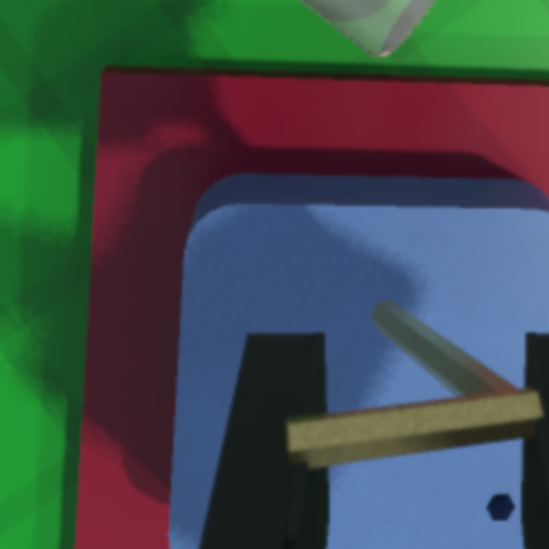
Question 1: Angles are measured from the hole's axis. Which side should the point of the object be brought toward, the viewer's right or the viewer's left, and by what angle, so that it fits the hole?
The viewer's right, 11°

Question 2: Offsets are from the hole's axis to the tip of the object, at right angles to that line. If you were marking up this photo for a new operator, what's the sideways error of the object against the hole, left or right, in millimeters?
Left, 9.1 mm

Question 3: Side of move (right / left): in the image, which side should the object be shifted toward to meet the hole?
Right

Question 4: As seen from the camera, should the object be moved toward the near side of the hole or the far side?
far

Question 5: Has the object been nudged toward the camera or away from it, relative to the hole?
Toward it

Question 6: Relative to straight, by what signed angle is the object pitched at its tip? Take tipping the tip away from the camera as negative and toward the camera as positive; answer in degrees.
-13°

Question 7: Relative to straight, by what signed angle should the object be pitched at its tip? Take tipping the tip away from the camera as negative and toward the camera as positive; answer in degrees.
+13°

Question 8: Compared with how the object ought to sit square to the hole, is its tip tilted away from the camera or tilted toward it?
Away from the camera
